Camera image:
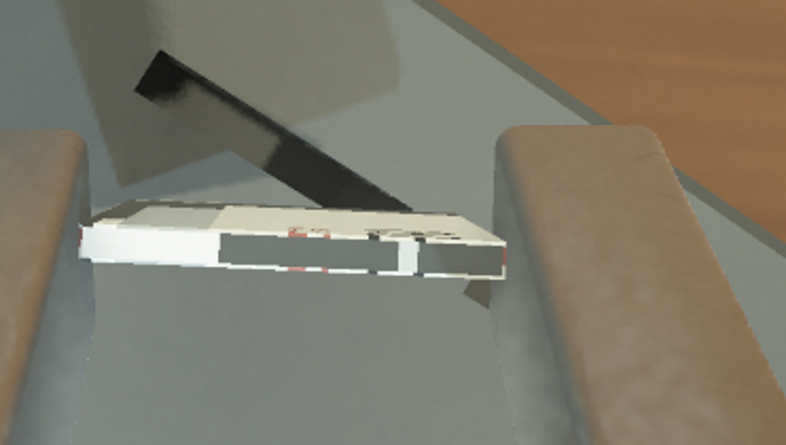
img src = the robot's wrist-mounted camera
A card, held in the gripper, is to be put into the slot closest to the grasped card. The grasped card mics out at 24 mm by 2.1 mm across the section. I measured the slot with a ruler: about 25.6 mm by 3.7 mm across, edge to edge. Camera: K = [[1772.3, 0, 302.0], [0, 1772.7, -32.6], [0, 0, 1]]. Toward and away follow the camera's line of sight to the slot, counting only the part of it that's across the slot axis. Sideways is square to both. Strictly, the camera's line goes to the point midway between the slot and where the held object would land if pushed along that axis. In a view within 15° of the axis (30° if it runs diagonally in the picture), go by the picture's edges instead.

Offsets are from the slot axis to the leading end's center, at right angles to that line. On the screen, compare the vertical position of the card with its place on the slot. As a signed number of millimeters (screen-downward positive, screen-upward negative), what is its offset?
+3.8 mm

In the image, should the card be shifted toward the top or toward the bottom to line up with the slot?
Toward the top

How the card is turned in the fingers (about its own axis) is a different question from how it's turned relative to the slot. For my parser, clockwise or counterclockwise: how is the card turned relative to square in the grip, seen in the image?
clockwise

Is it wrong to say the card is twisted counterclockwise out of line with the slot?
No

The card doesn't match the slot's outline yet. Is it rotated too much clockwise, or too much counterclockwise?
It's rotated too much counterclockwise.

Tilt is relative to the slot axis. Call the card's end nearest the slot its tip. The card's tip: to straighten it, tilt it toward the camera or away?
Toward, by 24.1°.

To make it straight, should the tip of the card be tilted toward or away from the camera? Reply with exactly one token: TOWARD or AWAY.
TOWARD
